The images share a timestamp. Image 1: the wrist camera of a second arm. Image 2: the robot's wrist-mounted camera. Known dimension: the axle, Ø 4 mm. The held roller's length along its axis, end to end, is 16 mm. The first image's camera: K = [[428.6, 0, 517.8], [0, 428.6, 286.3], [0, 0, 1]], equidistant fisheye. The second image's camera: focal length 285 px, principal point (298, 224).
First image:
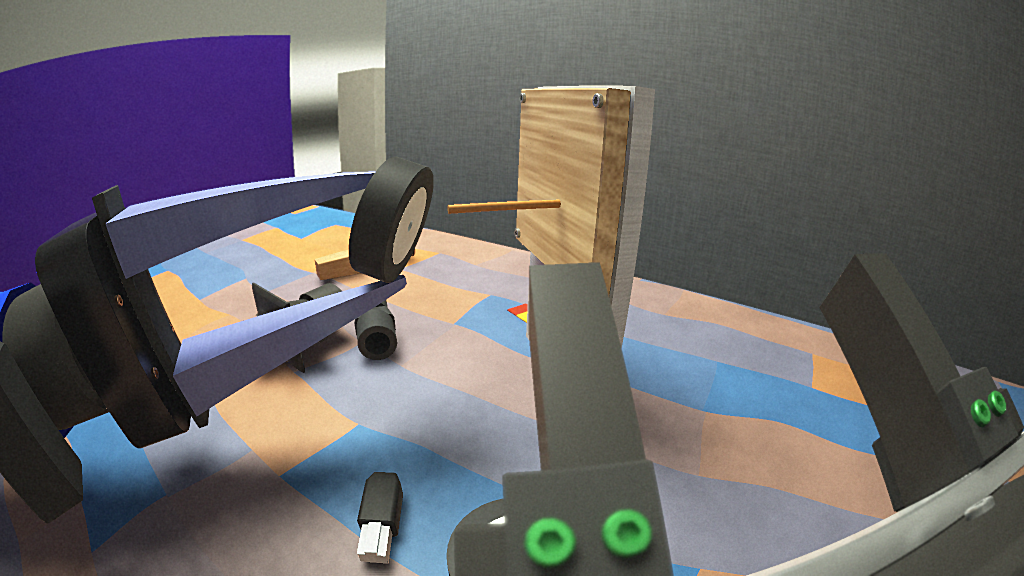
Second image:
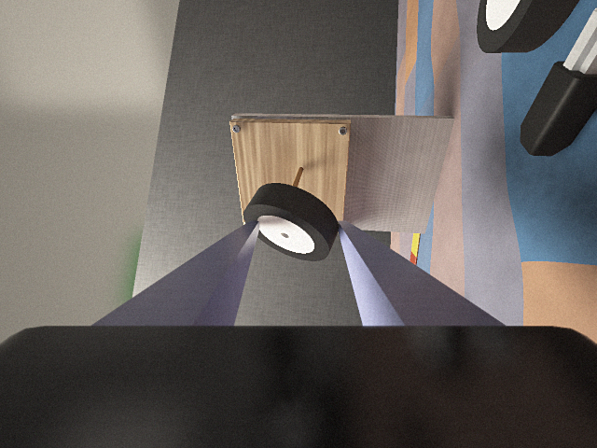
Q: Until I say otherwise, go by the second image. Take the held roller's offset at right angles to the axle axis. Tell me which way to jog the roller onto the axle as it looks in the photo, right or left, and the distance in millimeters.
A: Left, 6.9 millimeters
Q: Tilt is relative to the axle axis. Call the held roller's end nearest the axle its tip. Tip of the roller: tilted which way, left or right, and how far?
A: 9° to the right
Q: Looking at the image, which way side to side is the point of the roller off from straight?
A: Right
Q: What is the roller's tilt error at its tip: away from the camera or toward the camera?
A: The tip is off by 30° toward the camera.
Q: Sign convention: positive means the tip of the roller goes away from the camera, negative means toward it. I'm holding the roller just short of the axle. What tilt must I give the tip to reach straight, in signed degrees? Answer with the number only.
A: 30
